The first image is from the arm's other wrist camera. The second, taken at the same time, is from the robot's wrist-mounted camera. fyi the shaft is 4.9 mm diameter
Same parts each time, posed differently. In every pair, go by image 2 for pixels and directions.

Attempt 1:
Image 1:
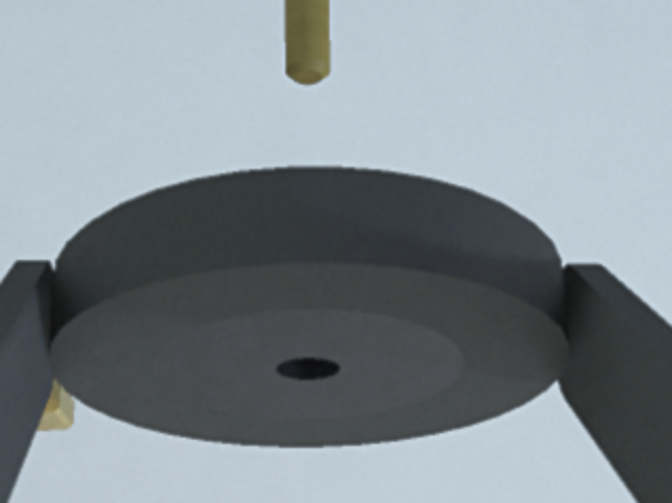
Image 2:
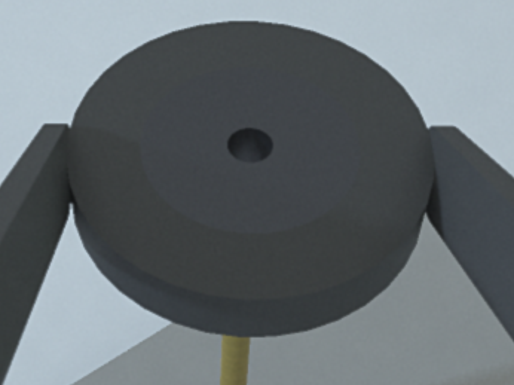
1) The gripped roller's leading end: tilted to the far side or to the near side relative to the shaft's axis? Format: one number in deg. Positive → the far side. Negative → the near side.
0.0
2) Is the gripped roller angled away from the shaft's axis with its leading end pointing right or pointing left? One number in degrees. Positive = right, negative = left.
0.1
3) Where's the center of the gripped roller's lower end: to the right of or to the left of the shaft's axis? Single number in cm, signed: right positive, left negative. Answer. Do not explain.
0.04
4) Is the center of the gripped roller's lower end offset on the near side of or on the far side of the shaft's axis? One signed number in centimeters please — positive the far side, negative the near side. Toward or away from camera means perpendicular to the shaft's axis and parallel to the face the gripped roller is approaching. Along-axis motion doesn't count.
0.03
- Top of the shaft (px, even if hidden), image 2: [239, 282]
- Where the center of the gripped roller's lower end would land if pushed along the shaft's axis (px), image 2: [241, 280]

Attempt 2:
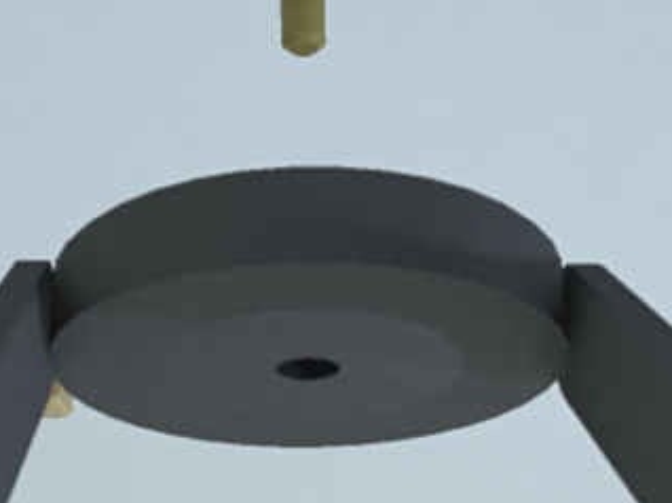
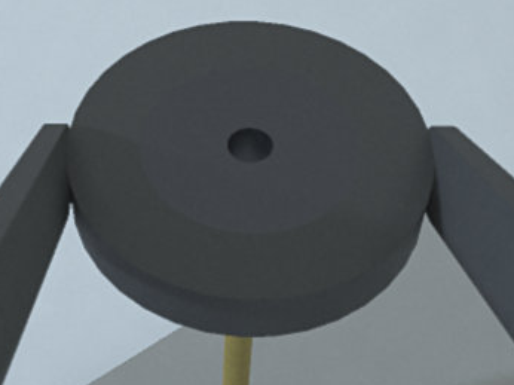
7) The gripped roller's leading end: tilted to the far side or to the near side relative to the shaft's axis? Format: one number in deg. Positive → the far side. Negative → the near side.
0.0
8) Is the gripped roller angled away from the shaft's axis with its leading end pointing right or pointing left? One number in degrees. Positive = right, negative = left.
0.0
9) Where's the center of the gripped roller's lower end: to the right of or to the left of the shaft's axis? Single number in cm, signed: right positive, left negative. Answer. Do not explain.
0.00
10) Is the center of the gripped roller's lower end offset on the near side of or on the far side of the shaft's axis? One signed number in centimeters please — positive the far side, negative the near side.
0.00
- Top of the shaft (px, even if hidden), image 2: [241, 293]
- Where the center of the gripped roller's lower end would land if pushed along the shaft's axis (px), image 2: [241, 293]

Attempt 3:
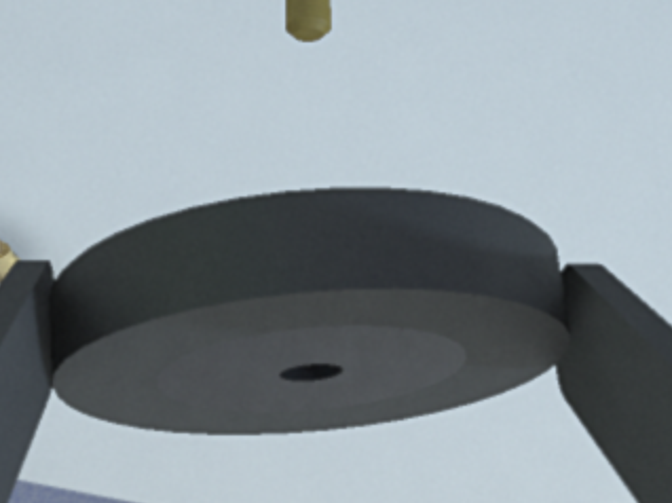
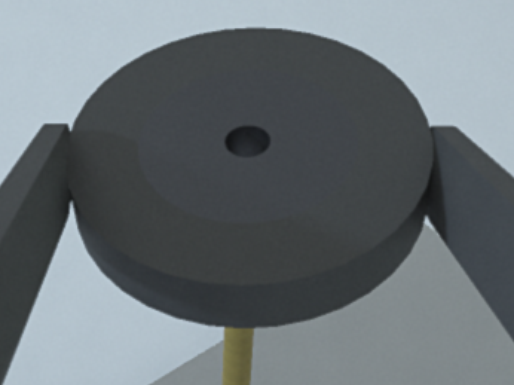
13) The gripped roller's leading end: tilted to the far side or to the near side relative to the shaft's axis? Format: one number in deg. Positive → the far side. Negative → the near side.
0.3
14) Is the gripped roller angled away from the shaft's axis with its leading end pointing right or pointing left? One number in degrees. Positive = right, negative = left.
4.4
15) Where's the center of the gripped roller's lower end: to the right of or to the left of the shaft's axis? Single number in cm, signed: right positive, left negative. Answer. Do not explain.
0.06
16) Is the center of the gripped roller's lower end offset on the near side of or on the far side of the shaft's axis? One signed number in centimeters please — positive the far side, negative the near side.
0.16
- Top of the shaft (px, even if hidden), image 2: [239, 312]
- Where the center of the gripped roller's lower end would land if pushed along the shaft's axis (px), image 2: [244, 304]
